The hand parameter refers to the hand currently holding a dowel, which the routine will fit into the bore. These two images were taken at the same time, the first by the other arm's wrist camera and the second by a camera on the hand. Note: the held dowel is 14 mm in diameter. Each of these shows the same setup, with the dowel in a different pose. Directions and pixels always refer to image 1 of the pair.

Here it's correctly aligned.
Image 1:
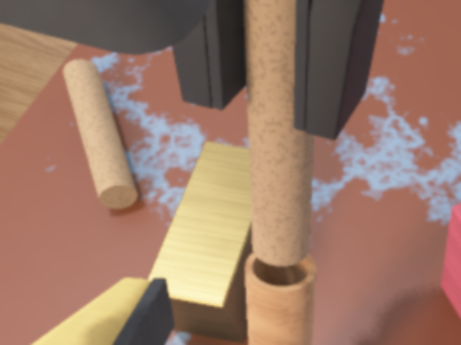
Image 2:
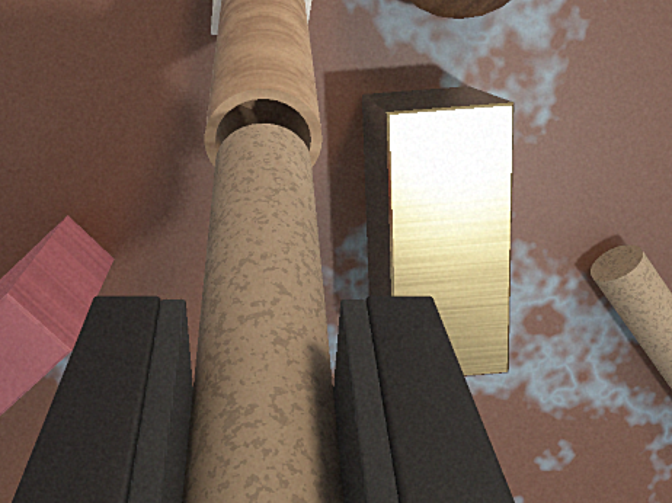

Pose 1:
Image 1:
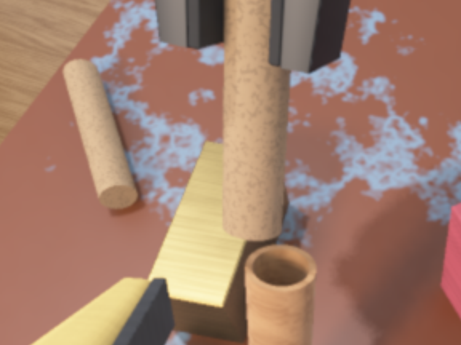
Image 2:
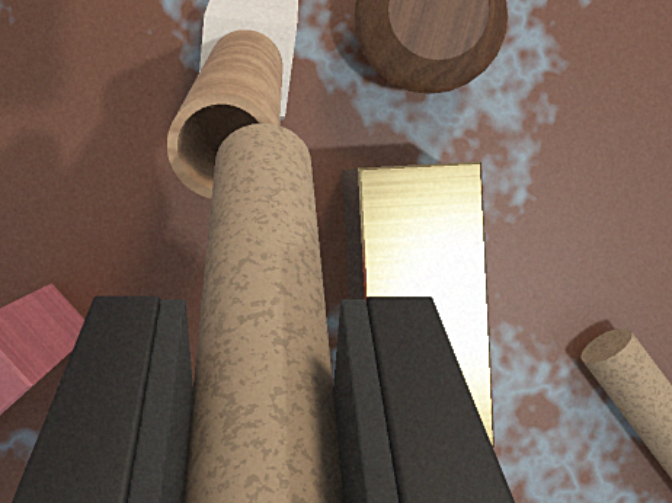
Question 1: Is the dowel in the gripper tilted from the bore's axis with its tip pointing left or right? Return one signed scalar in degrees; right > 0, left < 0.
-3

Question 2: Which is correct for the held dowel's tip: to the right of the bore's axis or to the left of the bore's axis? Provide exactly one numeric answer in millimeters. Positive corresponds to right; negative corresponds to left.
-6.9

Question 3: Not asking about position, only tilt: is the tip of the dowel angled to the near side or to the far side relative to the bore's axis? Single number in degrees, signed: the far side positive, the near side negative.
-14

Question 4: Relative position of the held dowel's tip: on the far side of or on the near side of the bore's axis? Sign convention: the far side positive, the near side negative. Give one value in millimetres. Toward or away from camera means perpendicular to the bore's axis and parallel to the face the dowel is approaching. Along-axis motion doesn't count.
1.5

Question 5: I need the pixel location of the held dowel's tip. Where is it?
(252, 227)

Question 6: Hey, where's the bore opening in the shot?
(281, 267)

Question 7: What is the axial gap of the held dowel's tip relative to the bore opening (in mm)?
11.5 mm
